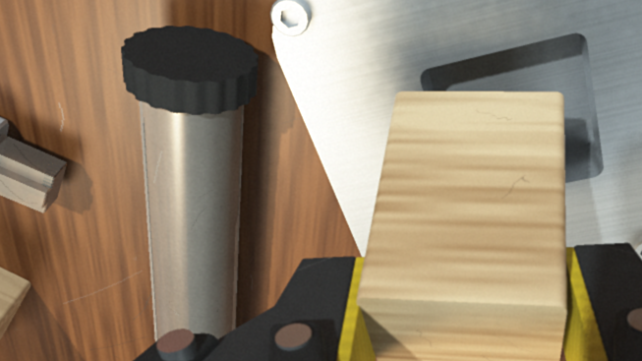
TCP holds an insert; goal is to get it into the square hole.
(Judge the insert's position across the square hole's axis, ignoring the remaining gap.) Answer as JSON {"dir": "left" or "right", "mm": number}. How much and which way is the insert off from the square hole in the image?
{"dir": "left", "mm": 6.9}
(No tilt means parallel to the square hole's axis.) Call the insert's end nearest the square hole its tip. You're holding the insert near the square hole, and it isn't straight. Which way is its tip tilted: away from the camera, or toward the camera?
toward
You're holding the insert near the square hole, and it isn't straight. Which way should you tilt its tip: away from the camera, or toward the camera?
away
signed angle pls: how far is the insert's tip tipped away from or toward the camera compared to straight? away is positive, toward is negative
-17°
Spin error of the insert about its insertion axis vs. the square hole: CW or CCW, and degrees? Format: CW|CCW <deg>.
CW 11
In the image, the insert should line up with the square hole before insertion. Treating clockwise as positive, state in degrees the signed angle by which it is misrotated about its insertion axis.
+11°
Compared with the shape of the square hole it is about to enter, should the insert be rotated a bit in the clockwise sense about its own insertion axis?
No
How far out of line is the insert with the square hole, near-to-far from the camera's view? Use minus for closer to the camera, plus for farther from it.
+1.3 mm
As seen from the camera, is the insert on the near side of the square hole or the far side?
far
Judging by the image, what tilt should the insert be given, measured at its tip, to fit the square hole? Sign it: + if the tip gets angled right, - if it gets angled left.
-6°
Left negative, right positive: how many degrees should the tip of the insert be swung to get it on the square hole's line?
-6°
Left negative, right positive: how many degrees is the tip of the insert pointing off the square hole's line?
6°
